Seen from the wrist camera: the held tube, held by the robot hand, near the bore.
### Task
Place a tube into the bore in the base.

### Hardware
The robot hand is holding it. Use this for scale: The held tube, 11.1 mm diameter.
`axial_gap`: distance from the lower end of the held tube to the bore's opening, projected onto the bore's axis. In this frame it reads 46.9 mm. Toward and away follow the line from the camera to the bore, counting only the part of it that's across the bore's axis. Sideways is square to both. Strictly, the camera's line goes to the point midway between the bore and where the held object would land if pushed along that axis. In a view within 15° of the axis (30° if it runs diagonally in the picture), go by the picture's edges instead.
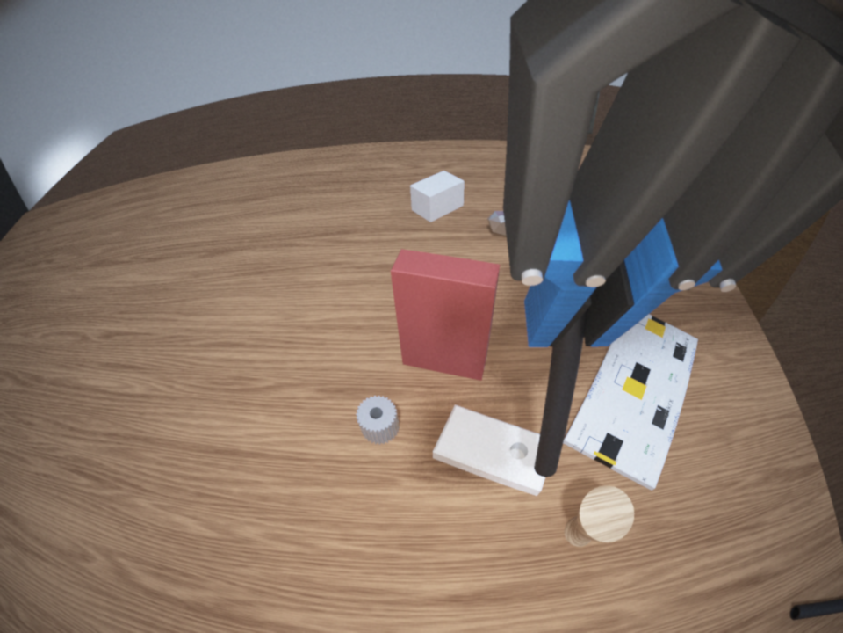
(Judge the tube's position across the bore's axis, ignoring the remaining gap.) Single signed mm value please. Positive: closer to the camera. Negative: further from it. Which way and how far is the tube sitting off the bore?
22.2
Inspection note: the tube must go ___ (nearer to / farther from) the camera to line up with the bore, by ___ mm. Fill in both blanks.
Farther from, 22.2 mm
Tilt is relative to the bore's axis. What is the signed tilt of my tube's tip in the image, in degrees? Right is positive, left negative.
13°
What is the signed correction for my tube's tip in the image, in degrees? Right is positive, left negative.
-13°
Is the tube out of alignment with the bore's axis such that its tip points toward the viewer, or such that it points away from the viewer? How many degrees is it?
Toward, 16°
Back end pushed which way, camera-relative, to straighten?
Toward the camera.
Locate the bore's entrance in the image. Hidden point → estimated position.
(518, 450)
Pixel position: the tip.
(545, 468)
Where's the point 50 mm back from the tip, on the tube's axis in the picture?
(561, 385)
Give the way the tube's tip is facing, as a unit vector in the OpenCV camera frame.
[0.07, 0.88, 0.47]
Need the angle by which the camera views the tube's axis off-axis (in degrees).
41°
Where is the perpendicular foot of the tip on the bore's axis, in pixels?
(534, 416)
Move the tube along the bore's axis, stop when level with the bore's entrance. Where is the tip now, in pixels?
(526, 494)
